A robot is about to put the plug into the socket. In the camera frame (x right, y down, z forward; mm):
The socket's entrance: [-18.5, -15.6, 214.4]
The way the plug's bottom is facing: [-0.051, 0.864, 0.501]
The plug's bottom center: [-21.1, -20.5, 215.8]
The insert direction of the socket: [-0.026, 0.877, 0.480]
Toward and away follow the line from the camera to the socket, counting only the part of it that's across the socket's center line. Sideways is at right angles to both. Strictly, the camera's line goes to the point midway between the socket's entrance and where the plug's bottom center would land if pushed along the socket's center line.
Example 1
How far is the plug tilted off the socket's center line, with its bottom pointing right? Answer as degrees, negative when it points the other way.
-1
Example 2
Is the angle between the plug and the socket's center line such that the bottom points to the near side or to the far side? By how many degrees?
2° to the far side
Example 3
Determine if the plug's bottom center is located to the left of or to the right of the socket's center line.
Left
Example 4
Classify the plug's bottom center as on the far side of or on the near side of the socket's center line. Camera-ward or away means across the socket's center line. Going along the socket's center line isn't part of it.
Far side
